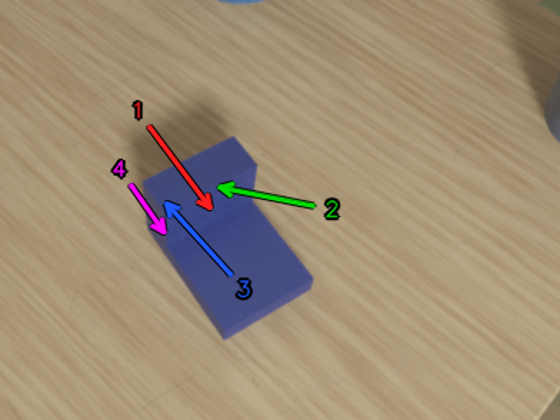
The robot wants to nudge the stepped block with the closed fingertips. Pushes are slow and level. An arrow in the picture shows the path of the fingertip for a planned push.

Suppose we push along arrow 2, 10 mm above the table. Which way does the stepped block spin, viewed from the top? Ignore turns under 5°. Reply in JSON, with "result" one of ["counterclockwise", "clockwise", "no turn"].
{"result": "counterclockwise"}
